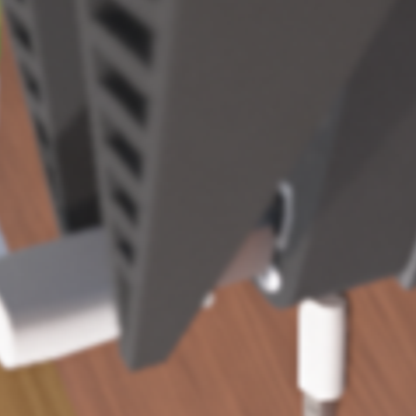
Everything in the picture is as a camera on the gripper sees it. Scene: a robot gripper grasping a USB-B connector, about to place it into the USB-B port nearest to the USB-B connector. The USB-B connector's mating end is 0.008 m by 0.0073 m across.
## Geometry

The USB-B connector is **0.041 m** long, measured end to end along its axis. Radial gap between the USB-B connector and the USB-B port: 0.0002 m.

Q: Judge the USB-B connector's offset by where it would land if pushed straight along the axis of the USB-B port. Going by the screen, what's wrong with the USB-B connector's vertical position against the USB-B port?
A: It's low

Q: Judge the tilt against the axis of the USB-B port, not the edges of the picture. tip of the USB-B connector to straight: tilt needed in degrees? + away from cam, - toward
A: -3°

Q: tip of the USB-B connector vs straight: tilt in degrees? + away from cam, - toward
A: +3°

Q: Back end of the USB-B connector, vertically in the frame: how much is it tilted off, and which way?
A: 3°, down

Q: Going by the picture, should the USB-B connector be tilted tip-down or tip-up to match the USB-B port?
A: tip-down
